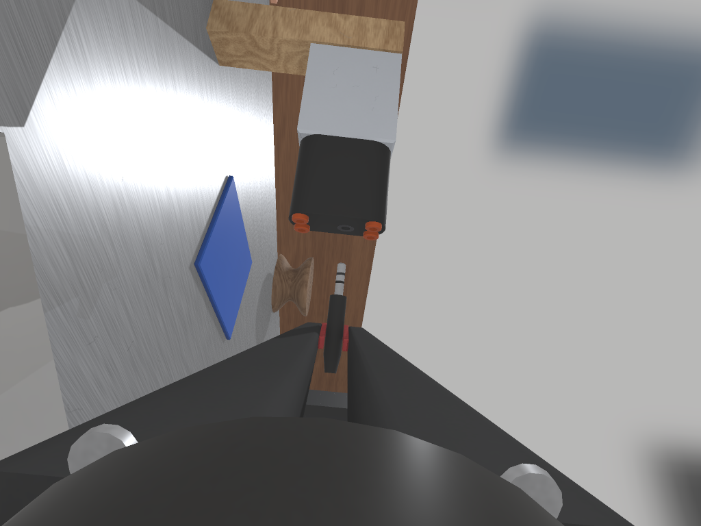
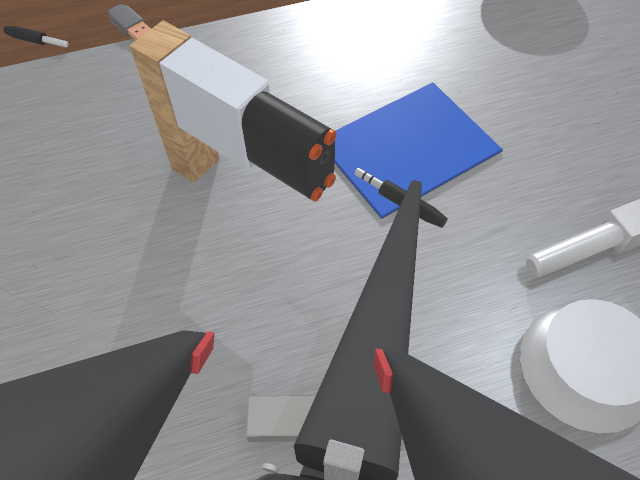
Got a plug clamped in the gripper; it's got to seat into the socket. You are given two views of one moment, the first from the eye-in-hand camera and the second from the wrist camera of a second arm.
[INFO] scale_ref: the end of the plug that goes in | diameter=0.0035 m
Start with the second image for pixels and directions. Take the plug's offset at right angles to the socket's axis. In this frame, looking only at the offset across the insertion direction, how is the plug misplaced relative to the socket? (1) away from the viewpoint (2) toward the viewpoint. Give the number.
1
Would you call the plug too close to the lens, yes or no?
No
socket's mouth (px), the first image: [345, 228]
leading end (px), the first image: [341, 263]
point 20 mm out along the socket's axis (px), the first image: [340, 273]
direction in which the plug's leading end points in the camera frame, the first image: [0.09, -0.95, 0.29]
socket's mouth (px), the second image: [324, 157]
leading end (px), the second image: [355, 170]
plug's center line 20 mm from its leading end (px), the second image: [395, 193]
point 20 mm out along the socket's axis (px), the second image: [362, 179]
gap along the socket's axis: 15 mm
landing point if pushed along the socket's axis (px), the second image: [327, 154]
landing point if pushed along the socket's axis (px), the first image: [345, 230]
